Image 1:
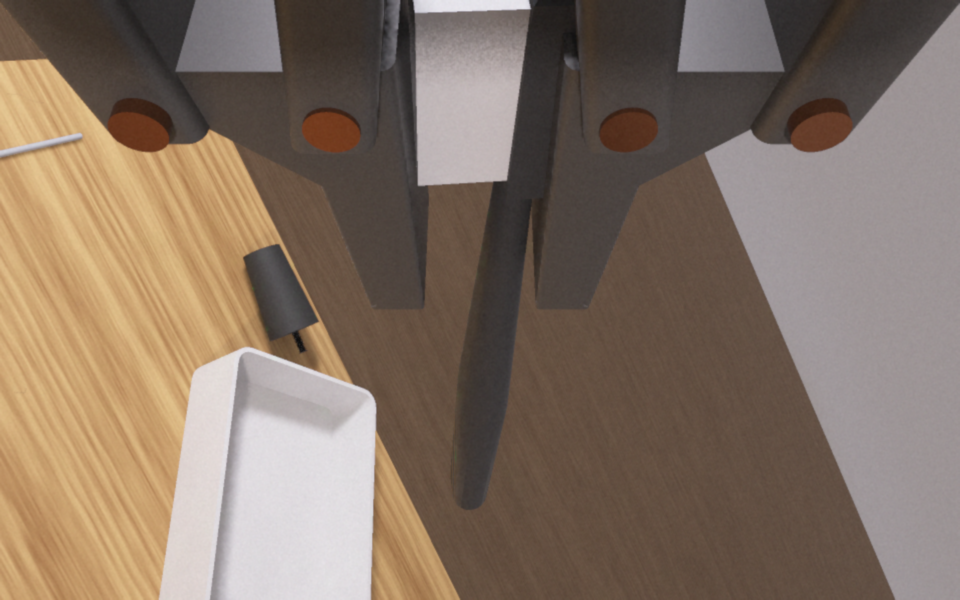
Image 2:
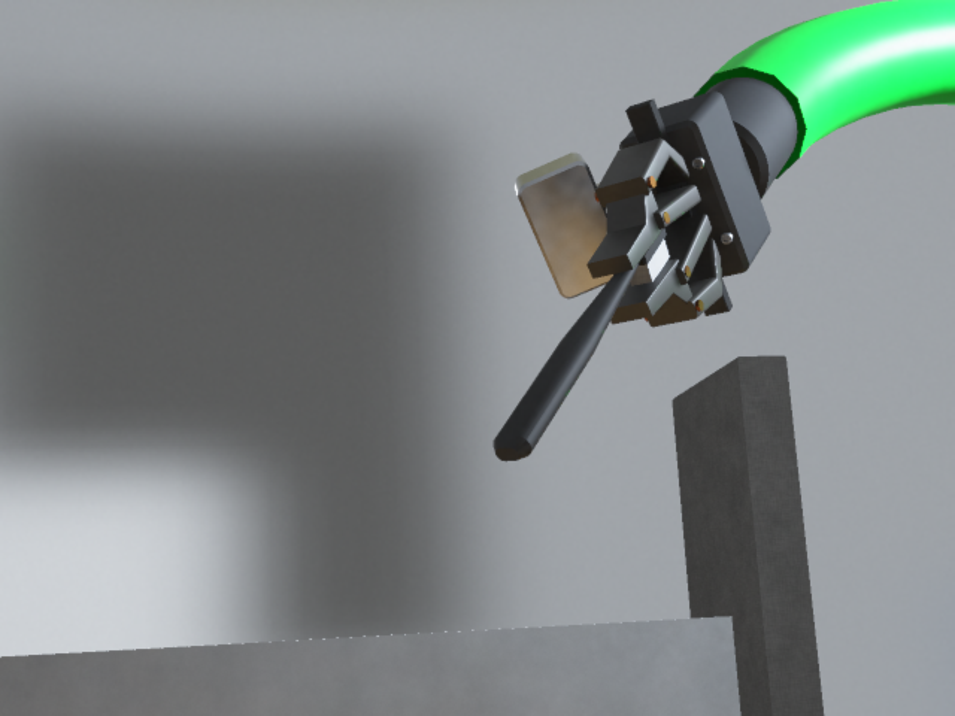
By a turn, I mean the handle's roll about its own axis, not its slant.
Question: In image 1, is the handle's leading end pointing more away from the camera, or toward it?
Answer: away

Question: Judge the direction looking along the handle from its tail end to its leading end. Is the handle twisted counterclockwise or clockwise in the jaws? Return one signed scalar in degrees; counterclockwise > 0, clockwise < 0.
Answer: 7

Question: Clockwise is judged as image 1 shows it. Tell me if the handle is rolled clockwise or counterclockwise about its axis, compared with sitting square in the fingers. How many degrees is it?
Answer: 7 degrees counterclockwise
